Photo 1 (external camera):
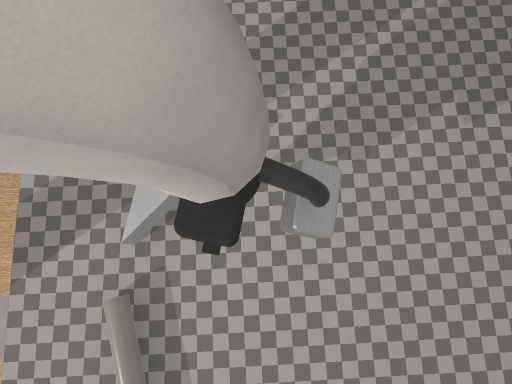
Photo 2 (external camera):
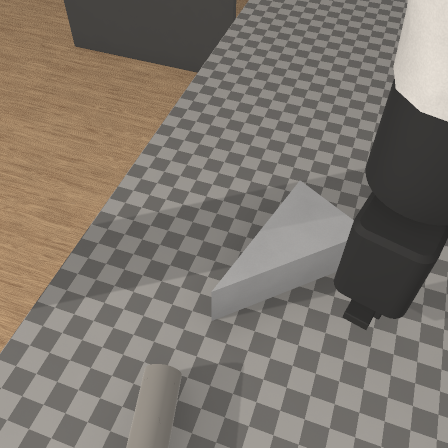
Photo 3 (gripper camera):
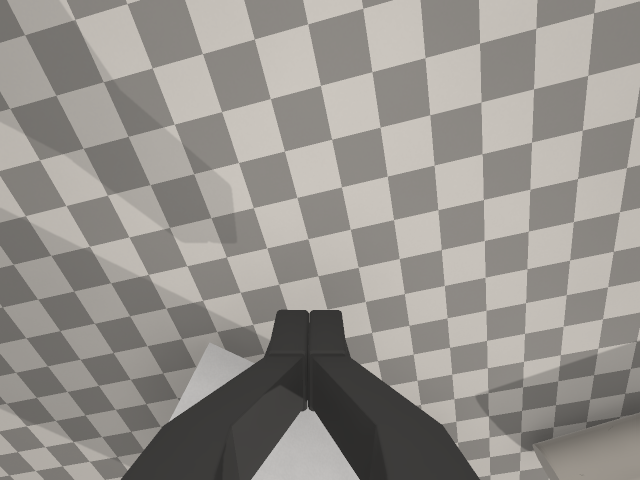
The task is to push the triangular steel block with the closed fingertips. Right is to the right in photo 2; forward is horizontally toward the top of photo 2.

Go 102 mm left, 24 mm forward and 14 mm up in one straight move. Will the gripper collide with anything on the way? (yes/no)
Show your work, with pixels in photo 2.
Path of the gripper's tip: [369, 301] to [216, 258]
Height above the table: 21 mm to 35 mm
After 44 mm, a finger hits the triangular steel block at [299, 258].
Answer: yes
